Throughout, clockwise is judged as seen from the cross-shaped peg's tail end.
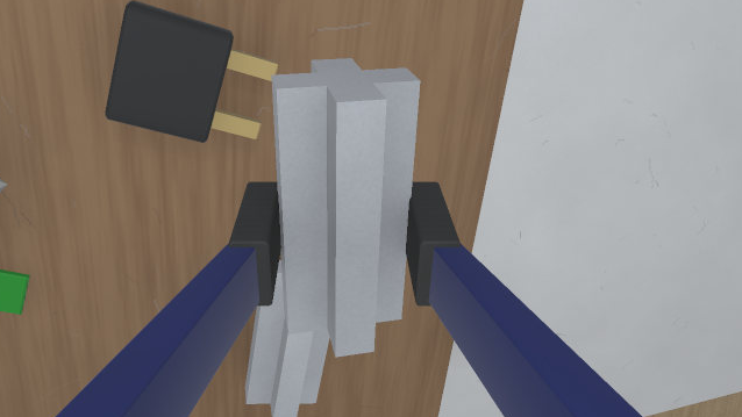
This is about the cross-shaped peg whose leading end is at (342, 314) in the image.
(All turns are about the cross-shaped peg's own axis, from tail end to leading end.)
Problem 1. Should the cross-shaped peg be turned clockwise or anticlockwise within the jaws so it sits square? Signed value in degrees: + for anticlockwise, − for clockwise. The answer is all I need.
-11
